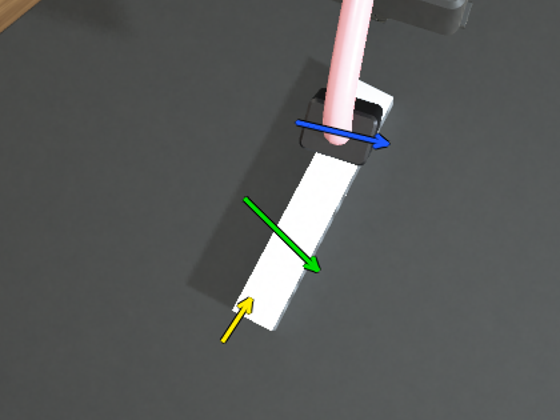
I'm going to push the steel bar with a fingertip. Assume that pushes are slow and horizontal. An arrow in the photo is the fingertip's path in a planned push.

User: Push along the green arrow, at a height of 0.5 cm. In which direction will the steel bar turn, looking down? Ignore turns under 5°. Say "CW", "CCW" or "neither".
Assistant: CCW
